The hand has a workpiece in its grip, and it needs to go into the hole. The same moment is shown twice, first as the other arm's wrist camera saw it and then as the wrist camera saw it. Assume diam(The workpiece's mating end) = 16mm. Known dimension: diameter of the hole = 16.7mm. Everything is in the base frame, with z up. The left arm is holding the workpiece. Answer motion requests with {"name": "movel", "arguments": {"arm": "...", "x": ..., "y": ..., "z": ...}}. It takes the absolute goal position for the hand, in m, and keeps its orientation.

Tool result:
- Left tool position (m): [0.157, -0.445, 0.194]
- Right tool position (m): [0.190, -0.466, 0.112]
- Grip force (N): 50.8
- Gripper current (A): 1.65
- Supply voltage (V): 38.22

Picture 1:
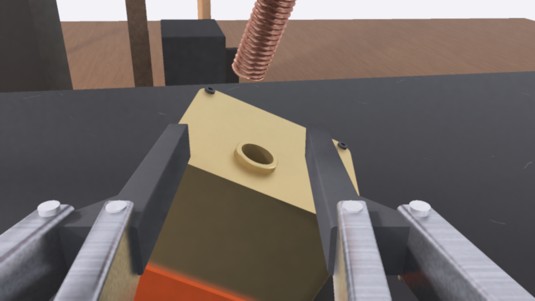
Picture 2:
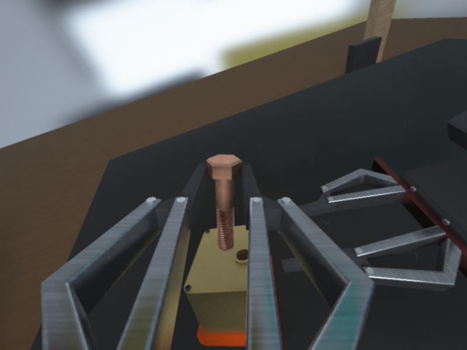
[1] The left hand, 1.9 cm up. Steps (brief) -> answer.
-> Now at [0.157, -0.445, 0.194]
Move by [0.000, 0.000, 0.019]
x: 0.157 + 0.000 = 0.157
y: -0.445 + 0.000 = -0.445
z: 0.194 + 0.019 = 0.213
Final answer: {"name": "movel", "arguments": {"arm": "left", "x": 0.157, "y": -0.445, "z": 0.213}}
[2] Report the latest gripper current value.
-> 1.65 A
